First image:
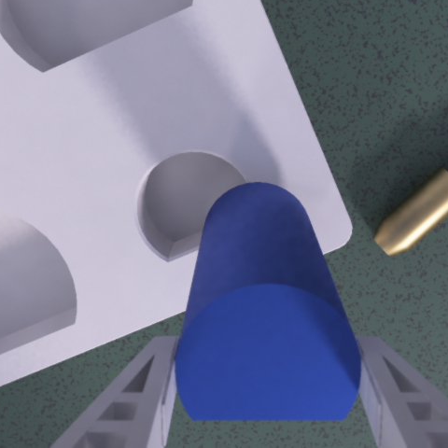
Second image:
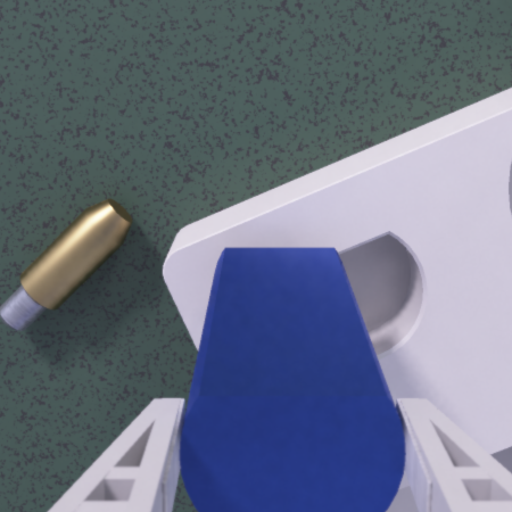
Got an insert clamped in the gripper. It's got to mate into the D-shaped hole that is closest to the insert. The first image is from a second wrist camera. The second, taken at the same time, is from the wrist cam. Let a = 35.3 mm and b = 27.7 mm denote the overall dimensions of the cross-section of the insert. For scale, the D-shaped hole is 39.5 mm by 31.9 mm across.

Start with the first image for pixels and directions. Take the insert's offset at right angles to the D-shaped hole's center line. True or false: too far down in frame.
True
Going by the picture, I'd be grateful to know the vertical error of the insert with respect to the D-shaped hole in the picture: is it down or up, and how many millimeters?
Down, 6.0 mm
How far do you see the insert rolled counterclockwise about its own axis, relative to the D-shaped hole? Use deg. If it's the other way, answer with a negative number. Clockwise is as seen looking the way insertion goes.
-23
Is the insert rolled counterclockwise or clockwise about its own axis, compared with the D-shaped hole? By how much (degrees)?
Clockwise, 23°
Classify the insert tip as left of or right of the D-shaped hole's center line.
Right
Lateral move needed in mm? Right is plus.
-20.8 mm
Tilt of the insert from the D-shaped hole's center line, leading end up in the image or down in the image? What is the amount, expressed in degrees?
0°
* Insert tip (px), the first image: [257, 235]
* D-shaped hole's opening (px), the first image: [195, 210]
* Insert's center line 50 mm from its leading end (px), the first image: [261, 289]
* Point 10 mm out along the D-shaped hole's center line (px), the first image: [192, 217]
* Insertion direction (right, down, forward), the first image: [0.00, -0.22, 0.98]
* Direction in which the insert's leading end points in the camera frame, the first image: [0.00, -0.22, 0.98]
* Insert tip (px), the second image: [279, 284]
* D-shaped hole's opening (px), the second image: [353, 295]
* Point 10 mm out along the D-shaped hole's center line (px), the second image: [357, 306]
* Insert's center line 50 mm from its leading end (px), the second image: [284, 351]
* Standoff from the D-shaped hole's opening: 9.5 mm
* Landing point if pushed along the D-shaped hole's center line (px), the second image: [278, 274]
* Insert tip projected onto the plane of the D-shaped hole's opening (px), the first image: [256, 227]
